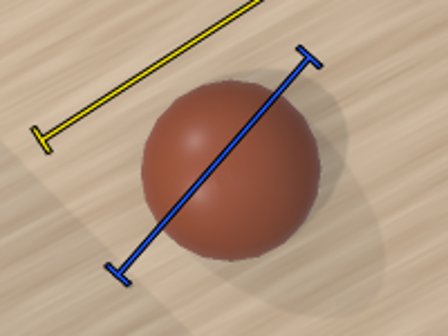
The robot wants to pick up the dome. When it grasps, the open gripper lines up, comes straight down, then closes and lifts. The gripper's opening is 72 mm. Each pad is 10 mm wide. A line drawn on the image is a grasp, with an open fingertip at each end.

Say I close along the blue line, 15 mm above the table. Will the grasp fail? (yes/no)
yes
